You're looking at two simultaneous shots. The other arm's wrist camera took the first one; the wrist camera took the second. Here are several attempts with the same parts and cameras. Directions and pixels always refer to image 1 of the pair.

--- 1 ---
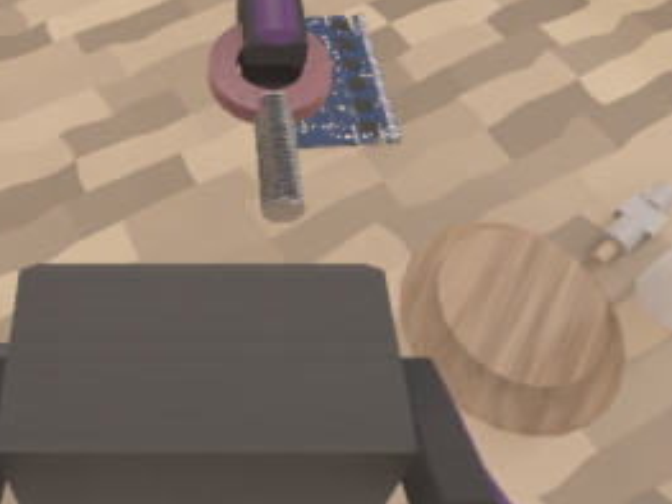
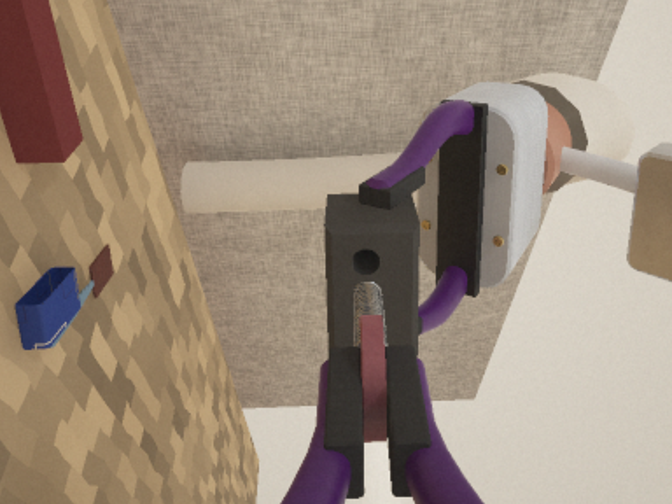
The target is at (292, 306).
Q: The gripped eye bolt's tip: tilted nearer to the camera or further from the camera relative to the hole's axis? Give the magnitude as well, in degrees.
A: 0°
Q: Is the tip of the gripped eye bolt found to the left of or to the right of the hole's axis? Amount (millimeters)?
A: 0 mm
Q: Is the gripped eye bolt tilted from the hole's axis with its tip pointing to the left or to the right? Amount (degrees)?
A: 0°
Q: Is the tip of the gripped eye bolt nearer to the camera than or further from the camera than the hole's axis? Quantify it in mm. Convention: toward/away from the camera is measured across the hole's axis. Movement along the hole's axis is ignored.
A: 0 mm
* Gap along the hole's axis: 17 mm

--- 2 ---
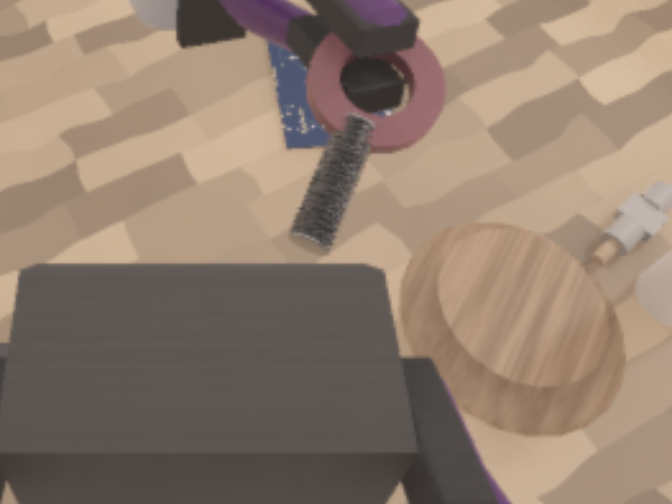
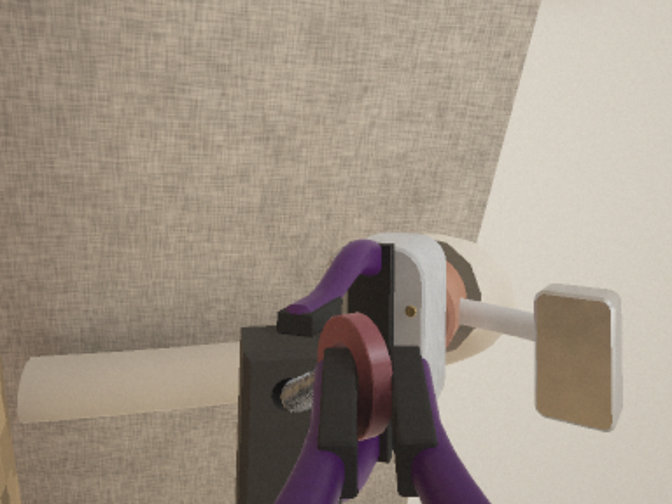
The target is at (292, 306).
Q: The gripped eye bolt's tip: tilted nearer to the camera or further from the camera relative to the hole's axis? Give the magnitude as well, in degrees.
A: 13° further
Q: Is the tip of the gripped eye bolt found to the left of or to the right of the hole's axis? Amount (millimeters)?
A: 4 mm right
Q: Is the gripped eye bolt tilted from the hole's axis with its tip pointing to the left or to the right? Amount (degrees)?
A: 29° left
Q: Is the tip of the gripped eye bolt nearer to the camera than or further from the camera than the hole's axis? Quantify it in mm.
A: 0 mm
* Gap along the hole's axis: 11 mm

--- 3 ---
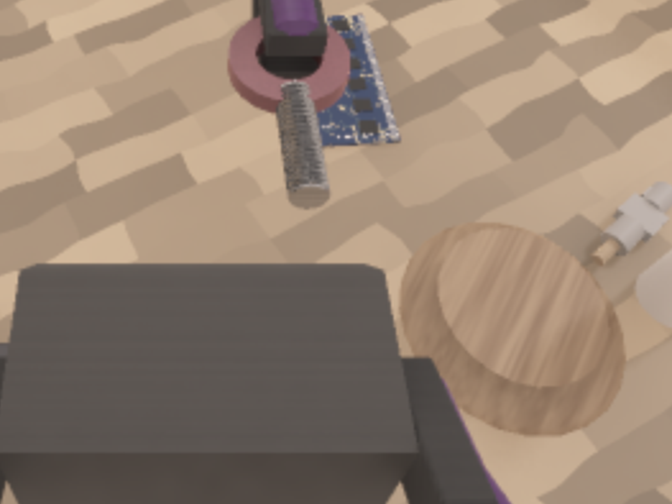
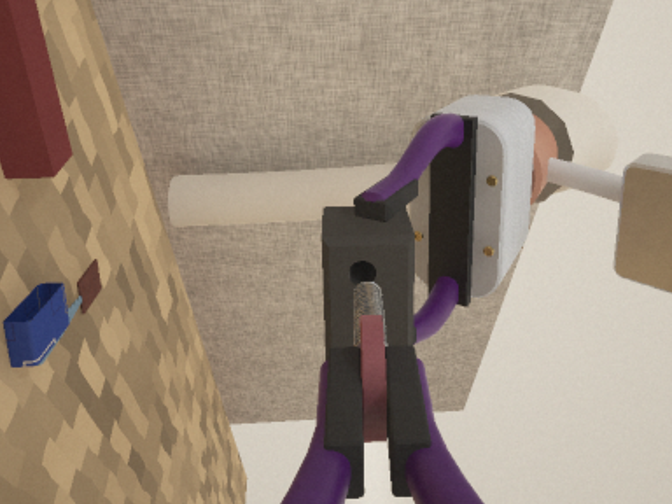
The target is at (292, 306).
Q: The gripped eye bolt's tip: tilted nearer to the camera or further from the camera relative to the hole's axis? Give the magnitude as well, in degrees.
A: 1° nearer
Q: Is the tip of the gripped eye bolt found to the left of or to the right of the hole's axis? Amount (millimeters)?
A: 5 mm right
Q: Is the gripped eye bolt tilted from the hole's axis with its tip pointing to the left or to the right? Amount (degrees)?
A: 1° right
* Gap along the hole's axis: 20 mm

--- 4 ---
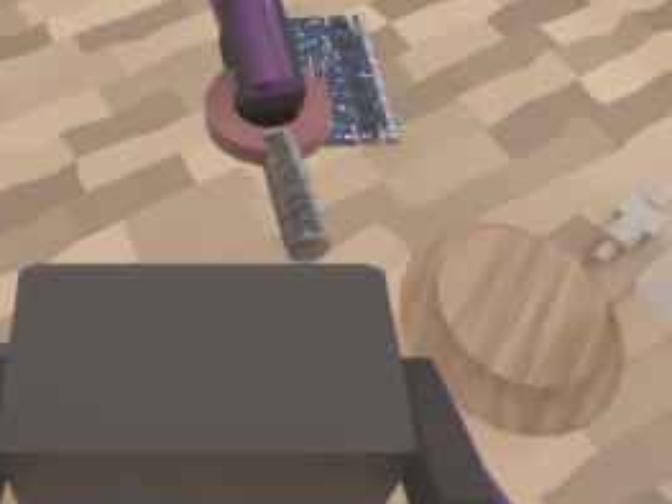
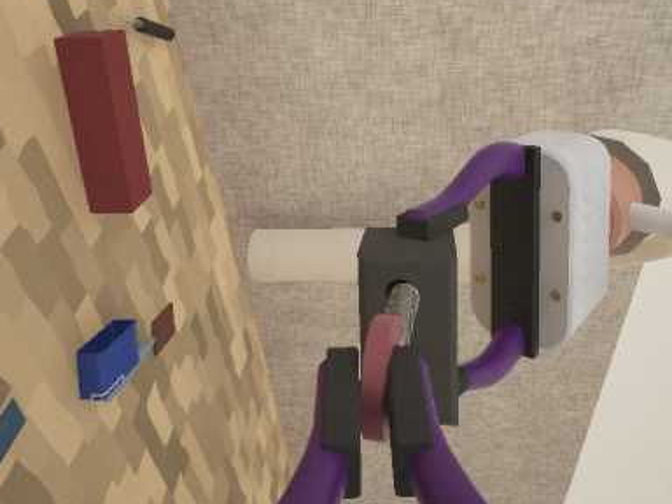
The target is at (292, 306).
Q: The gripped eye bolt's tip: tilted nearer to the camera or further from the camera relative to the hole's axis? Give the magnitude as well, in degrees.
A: 6° nearer
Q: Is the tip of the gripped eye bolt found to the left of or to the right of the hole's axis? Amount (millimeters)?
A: 4 mm right
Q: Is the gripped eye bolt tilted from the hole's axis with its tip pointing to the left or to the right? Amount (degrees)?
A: 8° right
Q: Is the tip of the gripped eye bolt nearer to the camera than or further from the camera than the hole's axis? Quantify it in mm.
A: 1 mm nearer
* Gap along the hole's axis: 9 mm

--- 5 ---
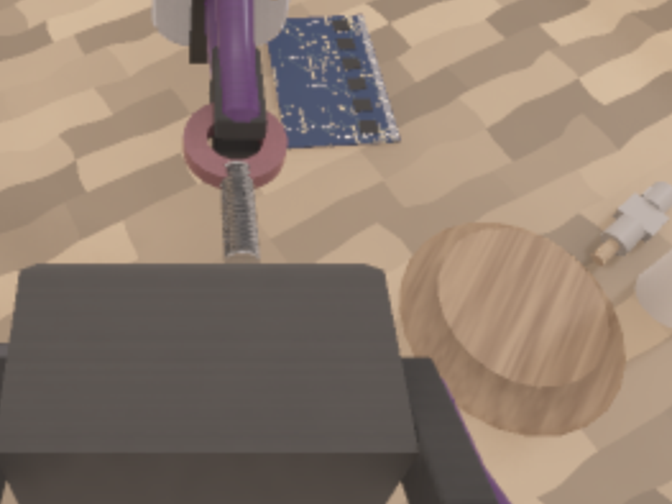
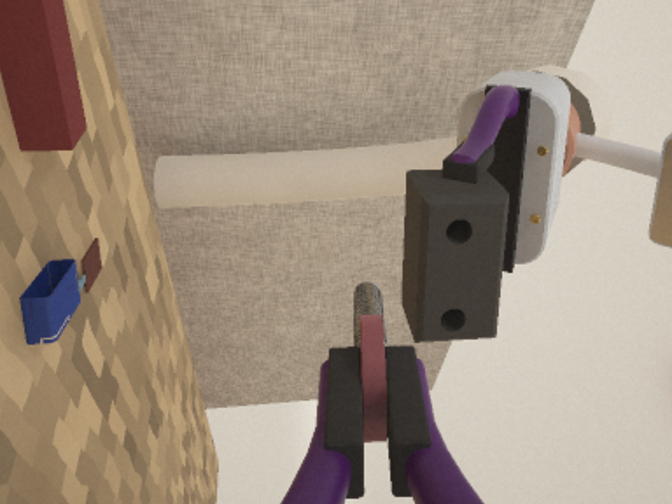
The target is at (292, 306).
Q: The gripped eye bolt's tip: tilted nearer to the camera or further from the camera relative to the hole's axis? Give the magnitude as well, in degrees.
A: 6° nearer
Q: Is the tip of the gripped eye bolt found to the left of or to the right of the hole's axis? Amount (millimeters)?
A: 9 mm left
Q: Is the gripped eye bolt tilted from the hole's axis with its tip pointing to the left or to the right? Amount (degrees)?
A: 0°
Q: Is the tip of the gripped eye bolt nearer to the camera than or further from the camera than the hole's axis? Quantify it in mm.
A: 32 mm further
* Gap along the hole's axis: 25 mm
